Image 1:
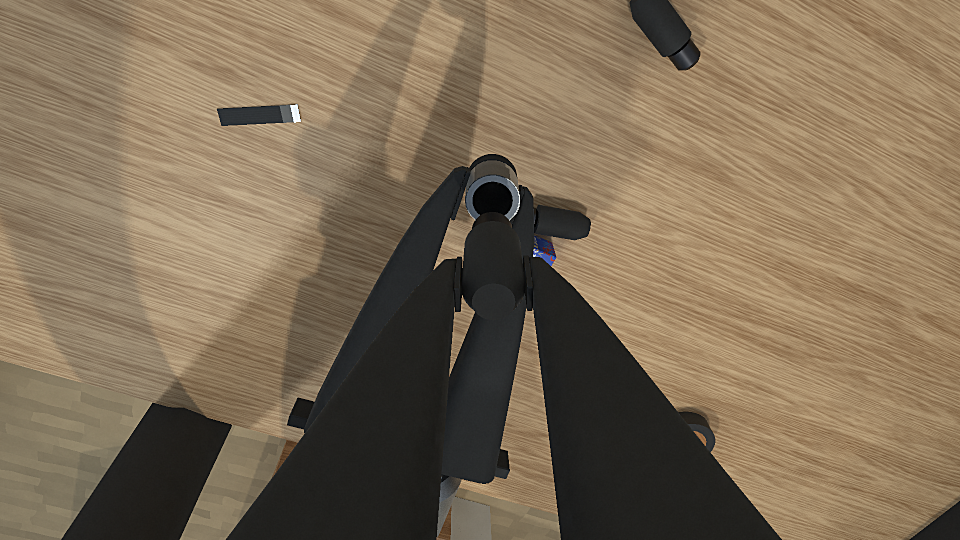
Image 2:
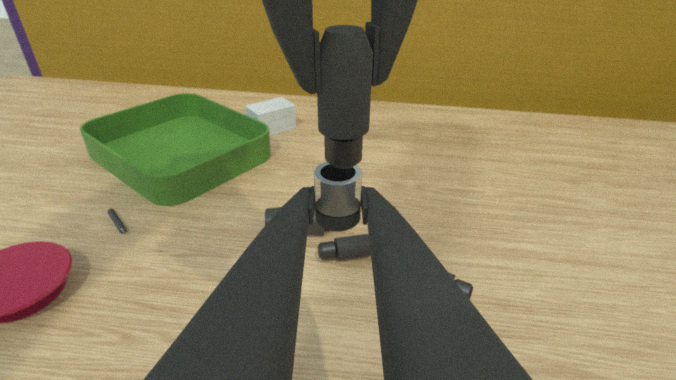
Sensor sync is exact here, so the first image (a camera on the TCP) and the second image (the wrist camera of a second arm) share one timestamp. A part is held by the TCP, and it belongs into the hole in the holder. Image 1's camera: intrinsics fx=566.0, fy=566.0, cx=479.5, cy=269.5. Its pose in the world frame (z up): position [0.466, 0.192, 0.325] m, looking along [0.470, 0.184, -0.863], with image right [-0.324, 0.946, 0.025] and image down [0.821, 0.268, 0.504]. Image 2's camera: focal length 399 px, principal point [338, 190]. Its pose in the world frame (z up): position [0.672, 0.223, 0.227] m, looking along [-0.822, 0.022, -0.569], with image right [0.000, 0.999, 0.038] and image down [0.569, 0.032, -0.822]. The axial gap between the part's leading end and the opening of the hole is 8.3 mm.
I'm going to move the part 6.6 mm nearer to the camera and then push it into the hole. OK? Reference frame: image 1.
Yes. It's already straight, so go ahead.
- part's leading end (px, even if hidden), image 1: [492, 228]
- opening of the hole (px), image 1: [492, 200]
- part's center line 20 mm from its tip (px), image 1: [492, 255]
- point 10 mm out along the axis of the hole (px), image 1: [492, 212]
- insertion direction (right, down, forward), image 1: [0.01, -0.49, 0.87]
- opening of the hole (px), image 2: [337, 171]
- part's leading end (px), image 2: [343, 162]
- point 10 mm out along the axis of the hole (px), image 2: [337, 149]
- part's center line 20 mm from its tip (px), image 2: [343, 111]
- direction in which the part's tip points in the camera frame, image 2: [0.00, 0.82, 0.57]
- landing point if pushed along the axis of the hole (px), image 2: [343, 180]
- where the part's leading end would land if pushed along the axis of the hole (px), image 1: [491, 218]
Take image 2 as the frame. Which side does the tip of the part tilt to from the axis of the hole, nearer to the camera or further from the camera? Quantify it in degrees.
0 degrees
